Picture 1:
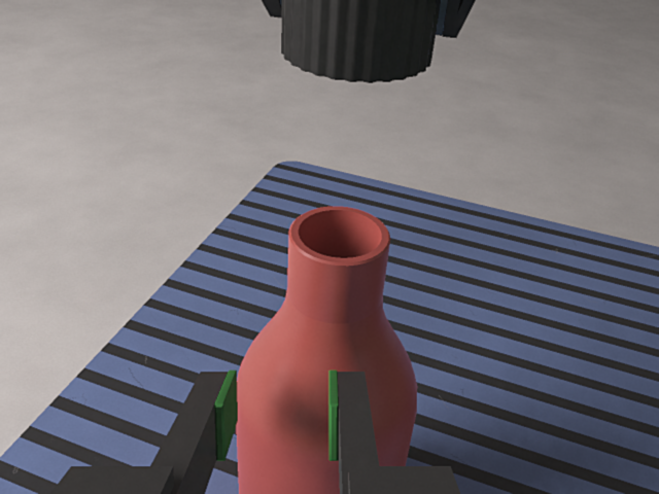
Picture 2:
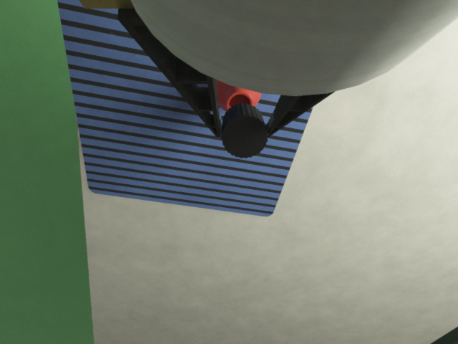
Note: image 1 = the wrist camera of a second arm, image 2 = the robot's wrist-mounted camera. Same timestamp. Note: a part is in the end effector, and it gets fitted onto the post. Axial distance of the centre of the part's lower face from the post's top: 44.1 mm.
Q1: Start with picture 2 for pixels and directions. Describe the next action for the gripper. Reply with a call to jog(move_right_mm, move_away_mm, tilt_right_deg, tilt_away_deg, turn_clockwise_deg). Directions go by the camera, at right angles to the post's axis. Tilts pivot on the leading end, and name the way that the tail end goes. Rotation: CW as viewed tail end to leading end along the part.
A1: jog(0.3, -0.3, 0, 0, 0)
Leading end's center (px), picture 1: (356, 53)
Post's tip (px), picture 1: (339, 232)
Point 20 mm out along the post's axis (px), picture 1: (346, 159)
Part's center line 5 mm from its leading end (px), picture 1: (358, 28)
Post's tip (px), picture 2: (240, 105)
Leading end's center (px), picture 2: (242, 123)
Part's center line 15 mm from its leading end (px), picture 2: (243, 131)
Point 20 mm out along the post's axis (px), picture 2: (241, 112)
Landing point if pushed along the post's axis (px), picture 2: (239, 106)
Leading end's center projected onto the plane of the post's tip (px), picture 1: (341, 232)
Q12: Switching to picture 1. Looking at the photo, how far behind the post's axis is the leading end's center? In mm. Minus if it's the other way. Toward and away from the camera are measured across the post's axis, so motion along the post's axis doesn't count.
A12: 0.3
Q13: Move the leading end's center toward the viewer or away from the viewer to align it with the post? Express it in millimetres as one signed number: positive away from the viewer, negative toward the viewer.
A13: -0.3
